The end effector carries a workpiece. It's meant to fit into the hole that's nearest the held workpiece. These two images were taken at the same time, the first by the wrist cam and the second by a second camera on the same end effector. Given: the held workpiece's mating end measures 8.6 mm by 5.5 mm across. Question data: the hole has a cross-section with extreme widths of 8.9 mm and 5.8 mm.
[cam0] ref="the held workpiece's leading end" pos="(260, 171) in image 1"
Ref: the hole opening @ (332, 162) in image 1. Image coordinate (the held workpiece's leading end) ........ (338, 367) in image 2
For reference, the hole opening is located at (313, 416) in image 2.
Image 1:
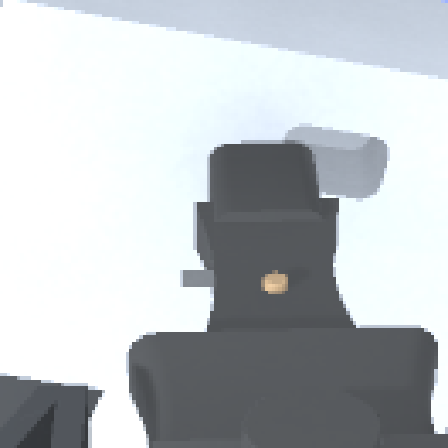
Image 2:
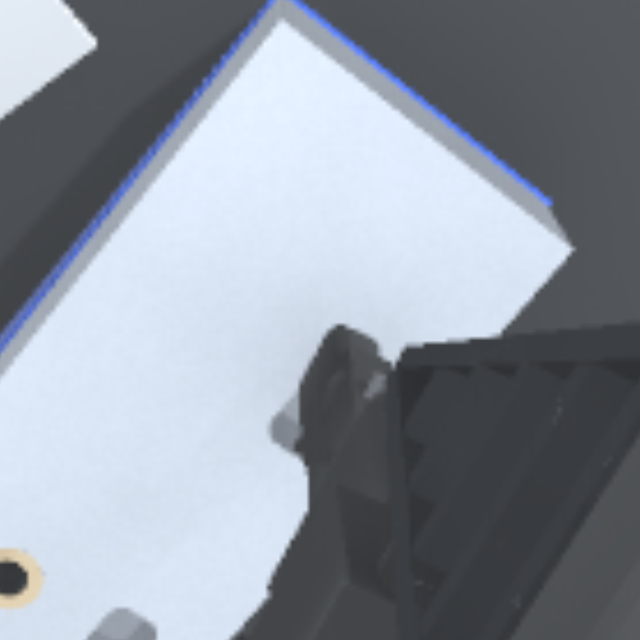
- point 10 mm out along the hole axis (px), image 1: (342, 223)
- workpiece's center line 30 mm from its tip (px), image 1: (283, 377)
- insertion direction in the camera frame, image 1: [-0.01, -0.62, 0.79]
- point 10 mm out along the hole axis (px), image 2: (315, 459)
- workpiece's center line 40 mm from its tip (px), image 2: (363, 577)
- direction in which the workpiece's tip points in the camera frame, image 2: [-0.06, -0.37, 0.93]
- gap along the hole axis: 0.9 mm
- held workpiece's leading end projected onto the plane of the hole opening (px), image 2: (338, 364)
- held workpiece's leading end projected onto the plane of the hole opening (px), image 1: (260, 166)
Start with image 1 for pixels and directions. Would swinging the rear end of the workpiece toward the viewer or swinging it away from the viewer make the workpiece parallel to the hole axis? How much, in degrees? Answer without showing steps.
away, 1°
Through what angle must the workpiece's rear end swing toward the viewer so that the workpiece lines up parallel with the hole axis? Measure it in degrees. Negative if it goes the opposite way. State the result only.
-1
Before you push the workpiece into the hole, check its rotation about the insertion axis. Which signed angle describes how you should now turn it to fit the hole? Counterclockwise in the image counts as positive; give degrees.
-12°
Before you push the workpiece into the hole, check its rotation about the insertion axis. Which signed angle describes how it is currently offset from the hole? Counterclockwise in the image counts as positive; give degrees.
+12°
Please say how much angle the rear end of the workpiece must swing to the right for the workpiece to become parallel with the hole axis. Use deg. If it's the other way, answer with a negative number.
-1
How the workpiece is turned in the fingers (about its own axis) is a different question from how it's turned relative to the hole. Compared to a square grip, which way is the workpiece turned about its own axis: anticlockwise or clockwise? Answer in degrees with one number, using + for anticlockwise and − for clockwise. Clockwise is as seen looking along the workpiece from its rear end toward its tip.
1
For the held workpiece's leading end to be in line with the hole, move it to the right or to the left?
right
